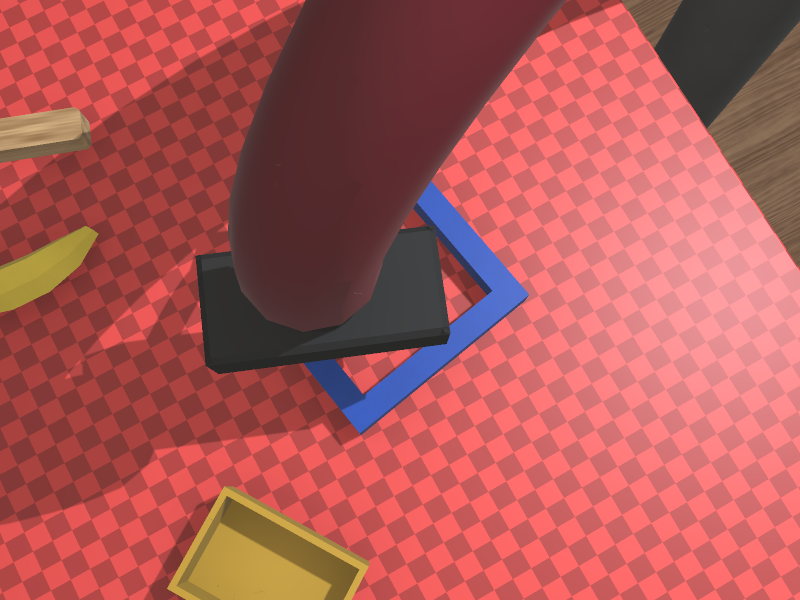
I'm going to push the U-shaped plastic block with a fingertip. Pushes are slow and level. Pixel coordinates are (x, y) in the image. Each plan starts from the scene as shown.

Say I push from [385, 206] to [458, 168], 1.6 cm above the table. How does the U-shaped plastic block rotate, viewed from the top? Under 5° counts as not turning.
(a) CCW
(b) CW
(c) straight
b

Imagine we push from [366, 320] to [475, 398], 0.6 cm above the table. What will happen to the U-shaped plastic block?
It slides, and turns counterclockwise by about 20° (seen from above).

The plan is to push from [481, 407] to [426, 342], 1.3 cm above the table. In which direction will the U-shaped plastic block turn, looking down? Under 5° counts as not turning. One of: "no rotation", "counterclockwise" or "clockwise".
no rotation

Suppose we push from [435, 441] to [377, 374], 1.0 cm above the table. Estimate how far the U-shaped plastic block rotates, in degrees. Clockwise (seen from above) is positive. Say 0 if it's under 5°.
16

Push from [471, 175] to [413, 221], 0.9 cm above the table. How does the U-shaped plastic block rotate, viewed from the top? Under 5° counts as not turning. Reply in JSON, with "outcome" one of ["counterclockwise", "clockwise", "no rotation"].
{"outcome": "counterclockwise"}

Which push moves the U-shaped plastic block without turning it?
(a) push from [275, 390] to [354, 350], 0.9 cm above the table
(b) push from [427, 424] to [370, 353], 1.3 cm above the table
(a)

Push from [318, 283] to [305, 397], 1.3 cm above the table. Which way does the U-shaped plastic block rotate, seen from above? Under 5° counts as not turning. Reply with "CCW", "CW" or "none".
CCW

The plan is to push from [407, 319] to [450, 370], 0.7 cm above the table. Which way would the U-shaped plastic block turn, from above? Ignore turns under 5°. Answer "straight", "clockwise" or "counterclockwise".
straight

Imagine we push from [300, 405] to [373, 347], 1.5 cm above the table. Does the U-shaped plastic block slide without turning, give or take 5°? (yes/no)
yes

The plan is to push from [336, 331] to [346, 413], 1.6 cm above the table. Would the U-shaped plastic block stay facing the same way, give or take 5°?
No.

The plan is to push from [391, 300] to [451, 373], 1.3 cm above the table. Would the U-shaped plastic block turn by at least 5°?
No
